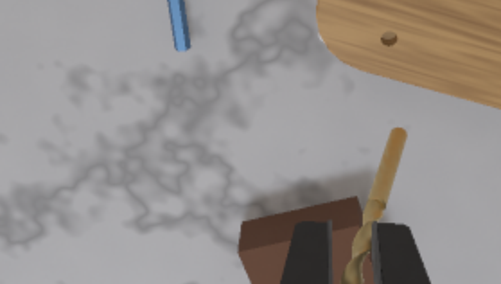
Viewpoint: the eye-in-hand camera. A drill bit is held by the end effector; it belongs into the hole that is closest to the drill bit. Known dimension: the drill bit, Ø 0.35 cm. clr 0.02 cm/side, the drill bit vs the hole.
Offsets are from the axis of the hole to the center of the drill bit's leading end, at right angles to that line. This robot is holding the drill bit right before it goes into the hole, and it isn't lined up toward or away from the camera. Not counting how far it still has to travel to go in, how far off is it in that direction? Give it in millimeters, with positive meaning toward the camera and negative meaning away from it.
-4.5 mm
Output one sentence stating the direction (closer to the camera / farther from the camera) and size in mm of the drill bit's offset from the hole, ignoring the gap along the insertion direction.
The drill bit is 4.5 mm farther from the camera.
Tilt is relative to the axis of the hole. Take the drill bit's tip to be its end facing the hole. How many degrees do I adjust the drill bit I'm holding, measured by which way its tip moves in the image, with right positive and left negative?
-14°
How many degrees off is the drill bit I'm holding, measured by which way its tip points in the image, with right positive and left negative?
14°
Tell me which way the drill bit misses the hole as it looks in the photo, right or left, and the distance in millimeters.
Left, 1.0 millimeters
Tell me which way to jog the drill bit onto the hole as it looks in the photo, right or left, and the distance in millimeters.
Right, 1.0 millimeters
